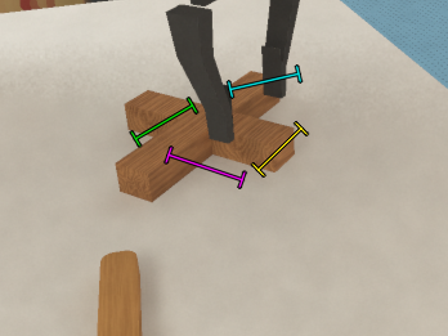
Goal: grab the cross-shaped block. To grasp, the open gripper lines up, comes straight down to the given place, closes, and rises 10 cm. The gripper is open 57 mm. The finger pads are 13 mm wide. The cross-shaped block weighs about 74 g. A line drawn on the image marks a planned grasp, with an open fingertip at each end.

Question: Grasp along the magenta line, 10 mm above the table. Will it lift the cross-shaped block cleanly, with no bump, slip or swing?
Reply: No.
